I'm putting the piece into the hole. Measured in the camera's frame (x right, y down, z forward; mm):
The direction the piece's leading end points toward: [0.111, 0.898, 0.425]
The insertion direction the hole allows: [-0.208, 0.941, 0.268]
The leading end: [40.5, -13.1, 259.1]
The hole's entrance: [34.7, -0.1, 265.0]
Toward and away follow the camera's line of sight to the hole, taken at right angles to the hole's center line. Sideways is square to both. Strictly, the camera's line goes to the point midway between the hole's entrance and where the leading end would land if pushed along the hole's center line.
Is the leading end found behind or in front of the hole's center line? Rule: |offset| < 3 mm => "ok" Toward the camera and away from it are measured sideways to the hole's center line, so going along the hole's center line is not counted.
ok

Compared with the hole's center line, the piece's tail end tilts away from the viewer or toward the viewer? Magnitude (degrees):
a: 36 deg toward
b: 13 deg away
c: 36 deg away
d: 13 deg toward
d

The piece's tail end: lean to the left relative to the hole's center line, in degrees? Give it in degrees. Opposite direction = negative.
16

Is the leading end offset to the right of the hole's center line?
yes
